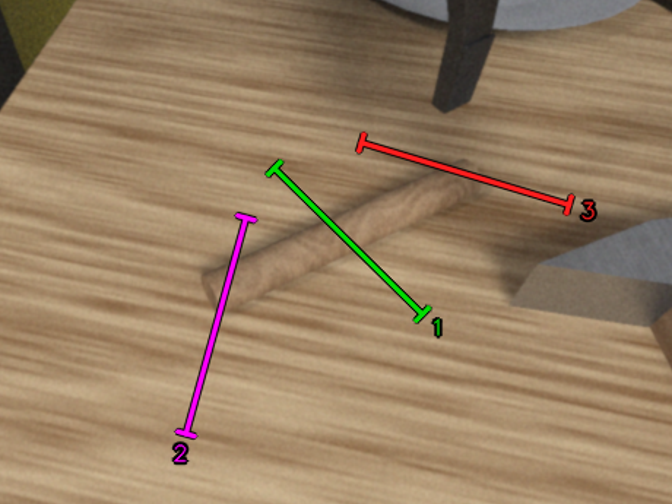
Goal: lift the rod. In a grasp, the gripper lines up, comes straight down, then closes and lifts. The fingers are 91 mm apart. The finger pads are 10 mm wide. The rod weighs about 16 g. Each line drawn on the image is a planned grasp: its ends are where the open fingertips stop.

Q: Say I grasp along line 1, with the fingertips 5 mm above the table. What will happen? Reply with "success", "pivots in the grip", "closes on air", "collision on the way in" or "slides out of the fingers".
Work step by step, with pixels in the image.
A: Open fingertips: (274, 168) and (422, 314)
Way in: clear.
The fingers overlap it by 12 mm from their tips.
Width at the pads: 17 mm
Once gripped, the pads press on it about 5° from head-on.
Weight: about 16 g
Center of mass: (349, 231), 1 mm horizontally from the middle of where it's gripped
The pads can hold that.
Answer: success
